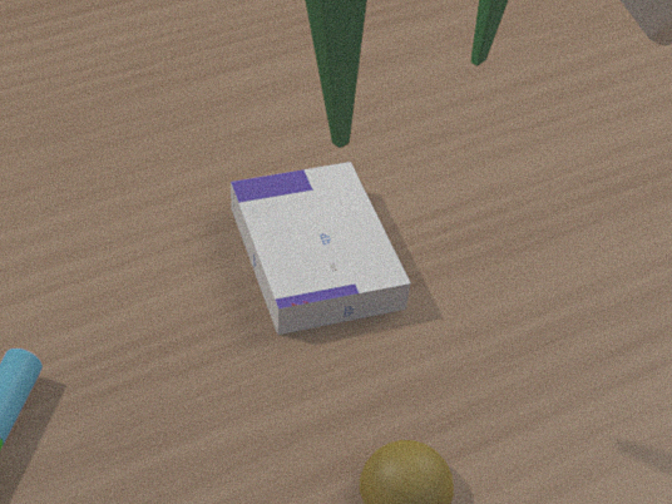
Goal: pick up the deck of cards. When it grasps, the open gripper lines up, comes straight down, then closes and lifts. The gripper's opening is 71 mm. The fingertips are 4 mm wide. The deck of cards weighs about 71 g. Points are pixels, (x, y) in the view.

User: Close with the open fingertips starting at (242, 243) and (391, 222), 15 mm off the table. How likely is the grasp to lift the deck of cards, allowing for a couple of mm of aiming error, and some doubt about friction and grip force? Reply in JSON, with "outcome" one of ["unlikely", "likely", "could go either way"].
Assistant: {"outcome": "could go either way"}
